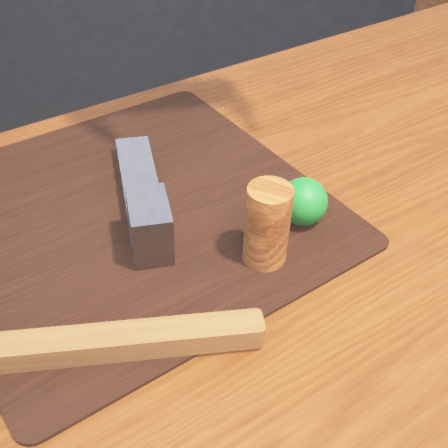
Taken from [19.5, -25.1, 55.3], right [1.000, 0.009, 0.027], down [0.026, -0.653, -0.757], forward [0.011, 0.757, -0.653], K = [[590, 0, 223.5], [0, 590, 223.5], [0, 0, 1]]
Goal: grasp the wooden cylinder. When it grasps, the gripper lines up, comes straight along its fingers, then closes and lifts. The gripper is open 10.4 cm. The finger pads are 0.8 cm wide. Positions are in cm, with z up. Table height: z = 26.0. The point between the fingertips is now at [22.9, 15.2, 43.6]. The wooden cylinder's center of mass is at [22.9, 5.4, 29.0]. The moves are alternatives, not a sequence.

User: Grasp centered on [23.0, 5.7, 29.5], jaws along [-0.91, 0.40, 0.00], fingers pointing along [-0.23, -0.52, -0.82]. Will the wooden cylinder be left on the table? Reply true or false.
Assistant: false

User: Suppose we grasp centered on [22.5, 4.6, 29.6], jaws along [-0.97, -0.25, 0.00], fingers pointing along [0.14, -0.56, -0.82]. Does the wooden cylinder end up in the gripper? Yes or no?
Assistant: Yes

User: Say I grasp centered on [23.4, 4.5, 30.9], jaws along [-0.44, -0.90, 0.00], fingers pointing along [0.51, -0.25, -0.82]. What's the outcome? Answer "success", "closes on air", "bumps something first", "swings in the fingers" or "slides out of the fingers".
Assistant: success
